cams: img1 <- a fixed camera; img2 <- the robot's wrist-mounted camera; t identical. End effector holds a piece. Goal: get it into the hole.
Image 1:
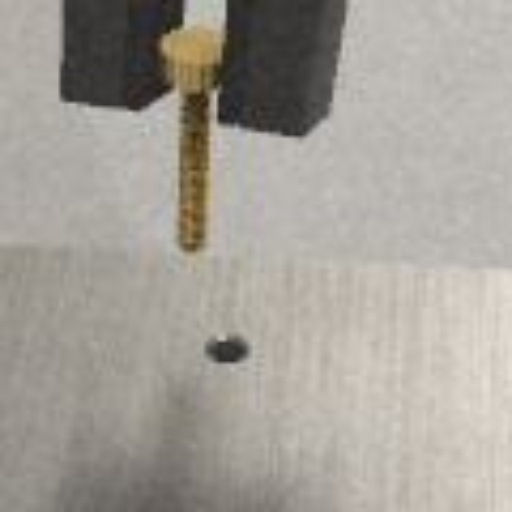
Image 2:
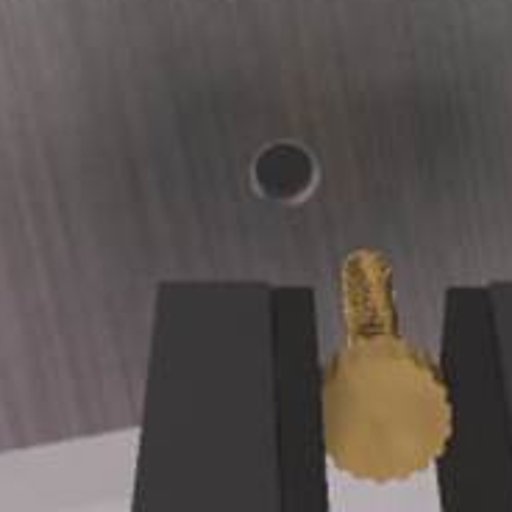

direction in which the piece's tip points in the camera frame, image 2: [0.04, -0.33, 0.94]
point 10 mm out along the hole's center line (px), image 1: (226, 264)
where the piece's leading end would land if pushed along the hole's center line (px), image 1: (192, 318)
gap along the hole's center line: 8.7 mm
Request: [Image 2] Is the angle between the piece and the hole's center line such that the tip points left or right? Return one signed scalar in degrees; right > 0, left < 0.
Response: 2
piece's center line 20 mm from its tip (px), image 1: (197, 69)
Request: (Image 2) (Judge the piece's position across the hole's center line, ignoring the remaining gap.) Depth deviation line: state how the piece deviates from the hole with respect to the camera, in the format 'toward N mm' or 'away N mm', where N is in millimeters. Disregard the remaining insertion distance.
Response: away 4.4 mm
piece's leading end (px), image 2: (365, 272)
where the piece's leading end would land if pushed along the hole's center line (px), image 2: (355, 226)
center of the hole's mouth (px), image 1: (227, 348)
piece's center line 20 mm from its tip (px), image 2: (380, 400)
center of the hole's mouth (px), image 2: (284, 173)
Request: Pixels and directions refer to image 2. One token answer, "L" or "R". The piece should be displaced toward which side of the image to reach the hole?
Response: L
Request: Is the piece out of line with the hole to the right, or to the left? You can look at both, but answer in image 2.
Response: right
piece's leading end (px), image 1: (191, 245)
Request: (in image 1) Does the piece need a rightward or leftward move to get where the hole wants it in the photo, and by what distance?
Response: Rightward, 3.4 mm
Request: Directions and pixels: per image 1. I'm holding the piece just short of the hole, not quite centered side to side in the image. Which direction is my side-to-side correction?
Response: Rightward.
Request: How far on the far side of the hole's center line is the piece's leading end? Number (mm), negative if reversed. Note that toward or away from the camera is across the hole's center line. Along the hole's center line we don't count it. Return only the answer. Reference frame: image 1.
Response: 4.8
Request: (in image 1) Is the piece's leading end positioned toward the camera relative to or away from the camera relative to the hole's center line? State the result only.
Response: away
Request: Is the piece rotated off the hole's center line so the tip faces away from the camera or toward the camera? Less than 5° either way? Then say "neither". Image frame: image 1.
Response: neither
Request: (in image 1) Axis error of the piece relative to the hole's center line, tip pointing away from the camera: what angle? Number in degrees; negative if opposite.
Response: 0
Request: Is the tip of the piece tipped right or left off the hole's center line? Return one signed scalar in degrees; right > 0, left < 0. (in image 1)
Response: -2
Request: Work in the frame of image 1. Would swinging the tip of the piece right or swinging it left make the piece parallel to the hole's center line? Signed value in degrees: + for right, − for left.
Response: 2
